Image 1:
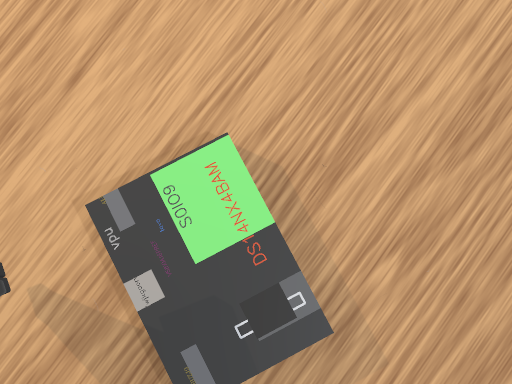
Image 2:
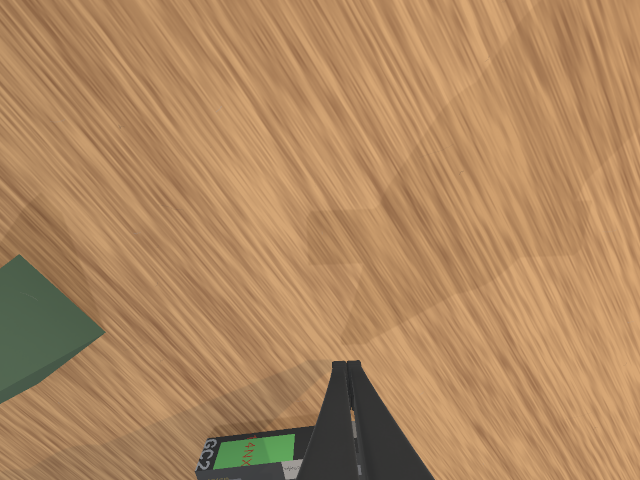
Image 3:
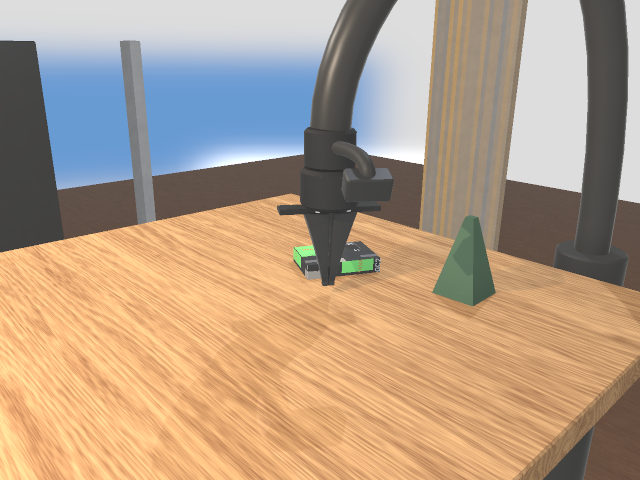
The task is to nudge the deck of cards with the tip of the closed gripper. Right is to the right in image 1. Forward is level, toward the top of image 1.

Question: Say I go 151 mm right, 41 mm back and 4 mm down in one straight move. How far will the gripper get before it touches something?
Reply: About 60 mm
